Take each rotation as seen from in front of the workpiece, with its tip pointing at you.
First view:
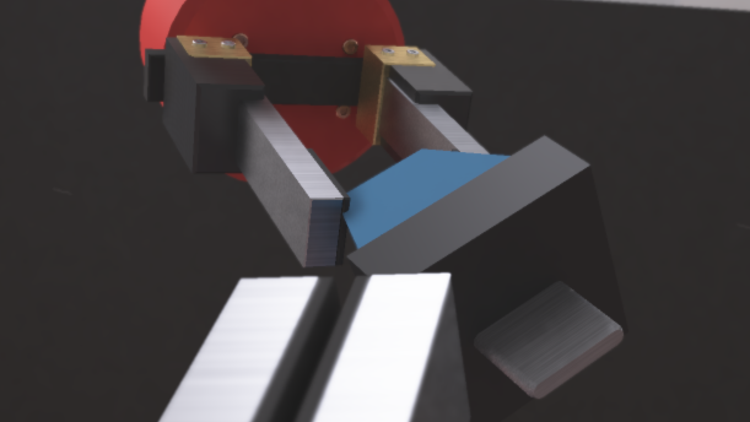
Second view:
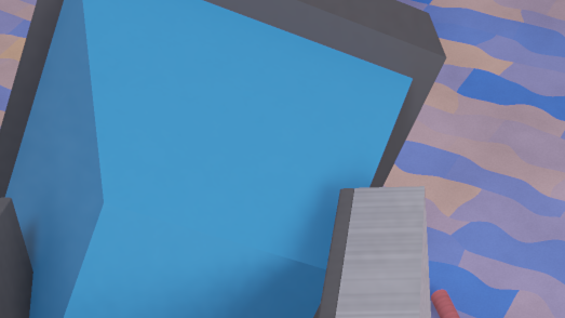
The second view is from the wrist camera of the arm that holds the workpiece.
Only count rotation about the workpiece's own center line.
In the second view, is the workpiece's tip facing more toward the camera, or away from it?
Away

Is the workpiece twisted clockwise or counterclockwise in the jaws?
Counterclockwise
